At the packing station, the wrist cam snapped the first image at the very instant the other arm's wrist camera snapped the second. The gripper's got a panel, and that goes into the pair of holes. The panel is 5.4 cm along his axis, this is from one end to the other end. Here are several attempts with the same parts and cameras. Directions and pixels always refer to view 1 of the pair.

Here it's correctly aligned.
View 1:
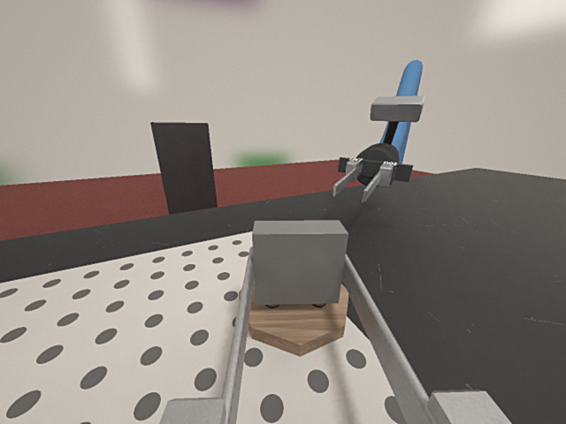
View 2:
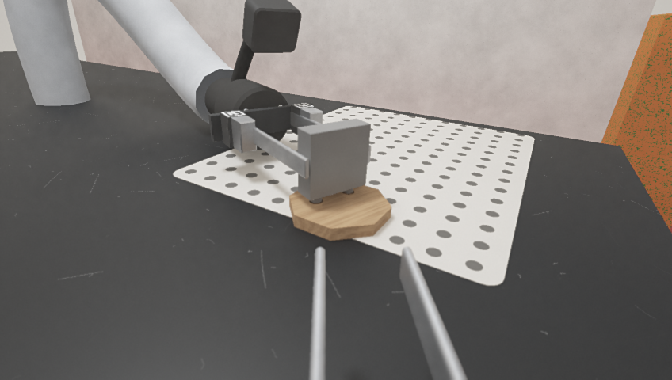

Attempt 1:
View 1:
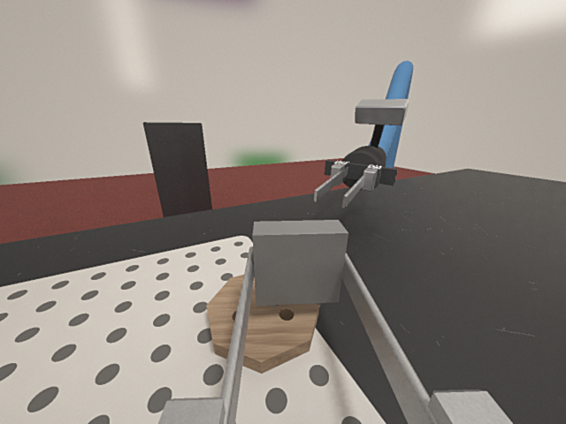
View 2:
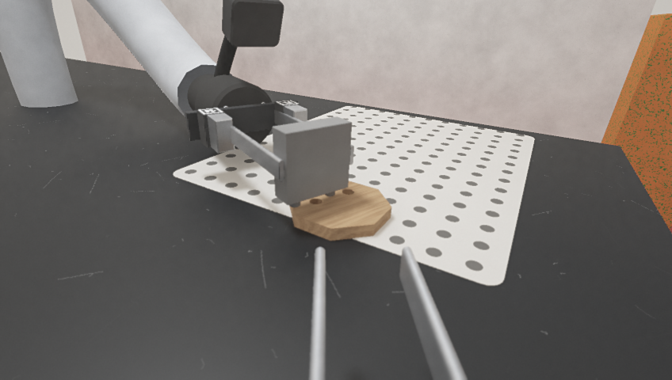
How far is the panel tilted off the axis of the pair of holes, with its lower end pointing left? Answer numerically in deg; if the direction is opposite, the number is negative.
0
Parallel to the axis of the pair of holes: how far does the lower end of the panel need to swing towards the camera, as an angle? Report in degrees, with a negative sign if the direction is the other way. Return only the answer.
0
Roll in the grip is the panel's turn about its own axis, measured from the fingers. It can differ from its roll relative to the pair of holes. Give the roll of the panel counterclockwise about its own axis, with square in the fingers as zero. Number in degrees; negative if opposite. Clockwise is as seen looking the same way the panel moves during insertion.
+2
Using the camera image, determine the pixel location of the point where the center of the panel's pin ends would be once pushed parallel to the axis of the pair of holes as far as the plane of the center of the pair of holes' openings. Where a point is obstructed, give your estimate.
[295, 307]
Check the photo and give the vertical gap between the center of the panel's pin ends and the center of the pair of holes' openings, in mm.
5.1 mm

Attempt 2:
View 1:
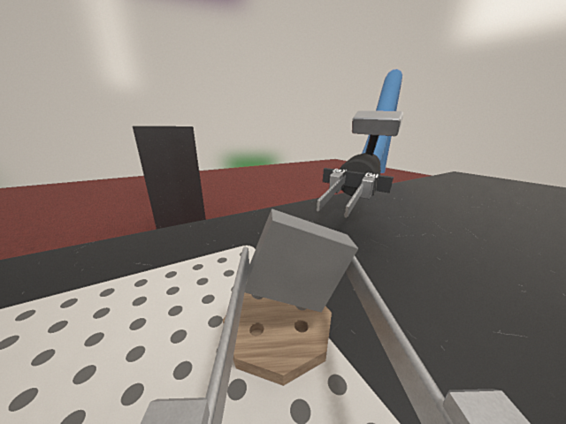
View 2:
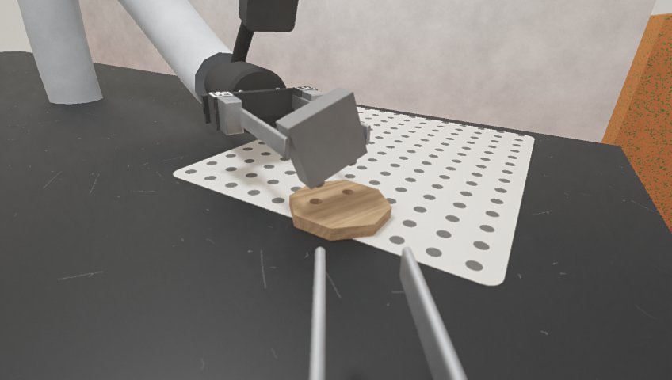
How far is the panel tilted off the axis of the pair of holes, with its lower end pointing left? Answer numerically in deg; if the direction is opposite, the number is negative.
+21
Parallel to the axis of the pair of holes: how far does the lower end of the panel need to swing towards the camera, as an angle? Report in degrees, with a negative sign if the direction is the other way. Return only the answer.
-3
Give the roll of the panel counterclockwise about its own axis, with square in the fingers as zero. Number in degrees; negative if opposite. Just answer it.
+2
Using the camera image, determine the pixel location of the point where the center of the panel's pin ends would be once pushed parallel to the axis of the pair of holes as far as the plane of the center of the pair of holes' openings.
[278, 323]
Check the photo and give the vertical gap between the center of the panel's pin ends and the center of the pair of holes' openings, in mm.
19.6 mm
